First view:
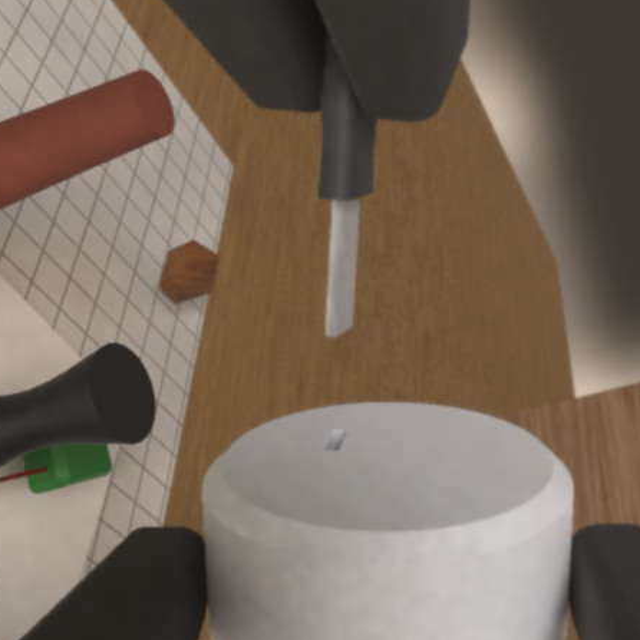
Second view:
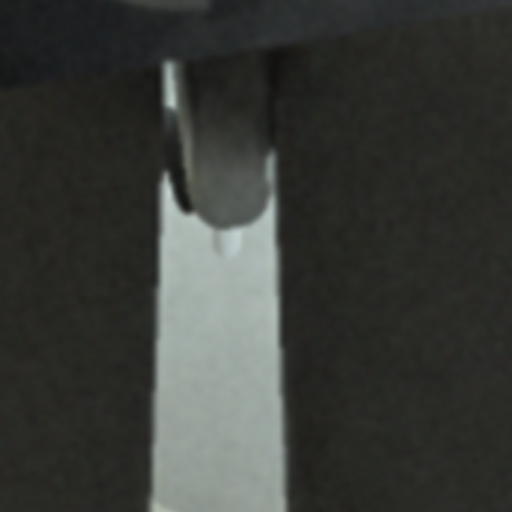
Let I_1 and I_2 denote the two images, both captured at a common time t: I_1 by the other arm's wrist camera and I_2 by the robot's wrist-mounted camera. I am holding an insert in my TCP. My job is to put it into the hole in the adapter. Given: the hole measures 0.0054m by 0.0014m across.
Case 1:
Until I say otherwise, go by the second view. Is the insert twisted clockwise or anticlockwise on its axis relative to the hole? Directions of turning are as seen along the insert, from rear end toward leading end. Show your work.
Across its leading end, its midline runs from (206, 200) to (233, 195)
Matched to the hole, that would run from (207, 202) to (233, 193)
So it's rolled about 10° clockwise
So: Clockwise
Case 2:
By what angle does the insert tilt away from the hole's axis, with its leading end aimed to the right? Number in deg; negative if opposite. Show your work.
Leading end at (220, 197)
20 mm back along its center line: (218, 62)
If it were straight, that would be at (186, 78)
The difference has a component of 31.8 px to the right
At about 27.25 px/mm, that's 31.8 / 27.25 = 1.2 mm
Its rear end leans asin(1.2 / 20) = 3° that way, so its leading end points to the left
So: -3
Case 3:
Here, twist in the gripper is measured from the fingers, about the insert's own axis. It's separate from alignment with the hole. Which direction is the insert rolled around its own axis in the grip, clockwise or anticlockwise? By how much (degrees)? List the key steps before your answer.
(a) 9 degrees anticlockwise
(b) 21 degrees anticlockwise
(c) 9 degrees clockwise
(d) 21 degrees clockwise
Across its leading end, its midline runs from (206, 200) to (233, 195)
Square in the fingers, that would run from (206, 197) to (233, 197)
So it's rolled about 9° anticlockwise
So: a
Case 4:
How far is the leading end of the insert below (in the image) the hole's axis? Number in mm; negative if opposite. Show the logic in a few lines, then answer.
Leading end at (220, 197), hole at (176, 157)
Gap along the axis ≈ 12.5 mm
Pushed straight in, it lands at (236, 254)
Its miss has a component of 97.4 px toward the bottom of the picture
Scale that way ≈ 21.62 px/mm
Offset = 97.4 / 21.62 = 4.5 mm
So: 4.5
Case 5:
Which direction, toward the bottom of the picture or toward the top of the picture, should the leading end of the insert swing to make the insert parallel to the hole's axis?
Up
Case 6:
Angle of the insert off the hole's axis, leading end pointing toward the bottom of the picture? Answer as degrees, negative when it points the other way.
2
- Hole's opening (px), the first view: (335, 440)
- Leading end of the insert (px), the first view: (339, 330)
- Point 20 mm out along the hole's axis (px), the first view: (332, 237)
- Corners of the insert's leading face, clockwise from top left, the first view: (323, 336), (341, 323), (354, 324), (336, 338)
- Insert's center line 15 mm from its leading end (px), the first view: (348, 161)
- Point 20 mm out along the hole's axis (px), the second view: (139, 47)
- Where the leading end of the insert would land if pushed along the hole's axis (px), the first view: (340, 461)
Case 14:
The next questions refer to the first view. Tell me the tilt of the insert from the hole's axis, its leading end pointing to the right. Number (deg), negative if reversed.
-4
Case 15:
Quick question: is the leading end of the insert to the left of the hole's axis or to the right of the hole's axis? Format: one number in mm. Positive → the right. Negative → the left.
0.5
